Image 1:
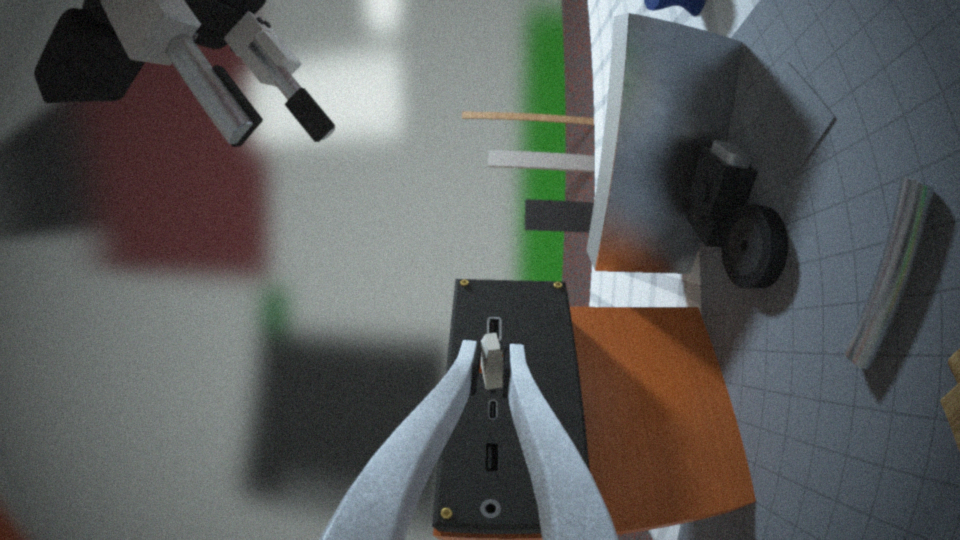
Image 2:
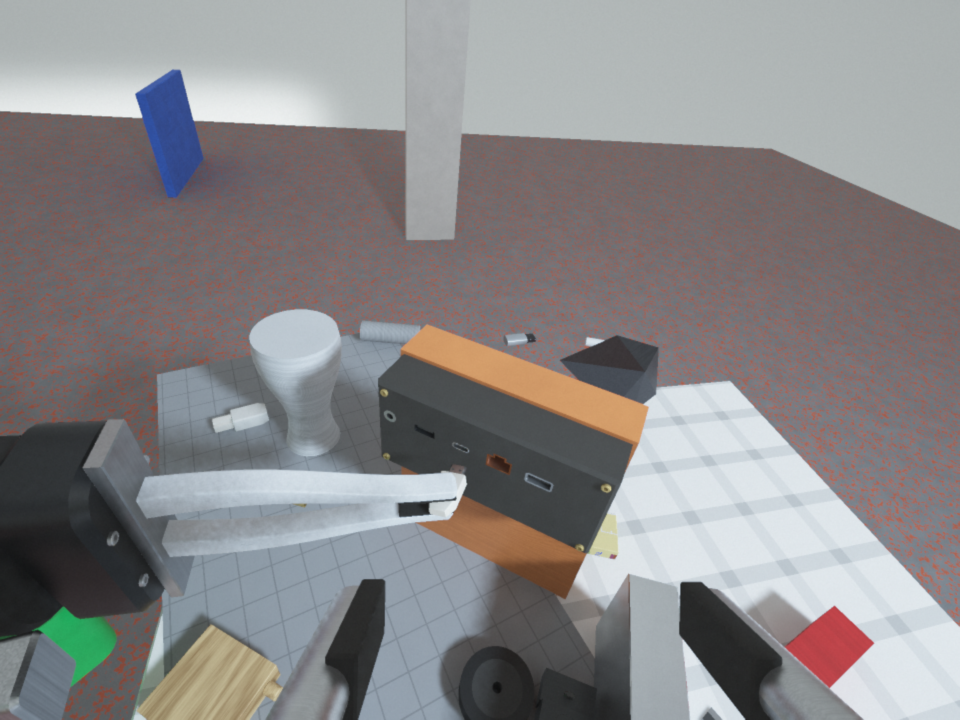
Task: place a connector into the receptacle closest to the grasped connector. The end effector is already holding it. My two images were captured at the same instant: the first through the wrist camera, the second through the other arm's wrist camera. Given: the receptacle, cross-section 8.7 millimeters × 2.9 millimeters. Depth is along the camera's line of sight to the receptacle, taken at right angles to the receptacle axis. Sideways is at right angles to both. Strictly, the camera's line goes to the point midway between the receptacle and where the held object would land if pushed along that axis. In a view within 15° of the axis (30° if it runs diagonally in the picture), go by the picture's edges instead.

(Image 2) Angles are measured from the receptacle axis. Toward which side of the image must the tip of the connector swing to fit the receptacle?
Right
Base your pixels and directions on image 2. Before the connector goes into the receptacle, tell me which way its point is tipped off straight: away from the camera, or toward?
Away
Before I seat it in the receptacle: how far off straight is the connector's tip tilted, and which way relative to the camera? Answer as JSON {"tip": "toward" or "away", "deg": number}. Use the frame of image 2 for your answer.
{"tip": "away", "deg": 3}
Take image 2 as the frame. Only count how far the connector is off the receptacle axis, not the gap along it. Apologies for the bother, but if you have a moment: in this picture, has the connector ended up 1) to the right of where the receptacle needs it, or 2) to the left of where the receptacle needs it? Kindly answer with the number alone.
1
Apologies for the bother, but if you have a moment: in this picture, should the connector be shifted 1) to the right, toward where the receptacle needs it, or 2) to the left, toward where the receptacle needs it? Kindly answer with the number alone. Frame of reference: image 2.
2
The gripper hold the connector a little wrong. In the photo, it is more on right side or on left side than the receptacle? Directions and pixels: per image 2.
Right side
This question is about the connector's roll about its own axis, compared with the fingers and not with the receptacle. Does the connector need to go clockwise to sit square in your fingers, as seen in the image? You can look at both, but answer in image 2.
Yes
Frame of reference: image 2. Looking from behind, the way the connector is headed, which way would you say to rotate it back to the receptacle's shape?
Clockwise.
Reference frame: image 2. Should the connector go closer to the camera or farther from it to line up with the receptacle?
Farther
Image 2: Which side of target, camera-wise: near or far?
Near.
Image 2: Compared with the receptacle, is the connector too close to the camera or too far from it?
Too close
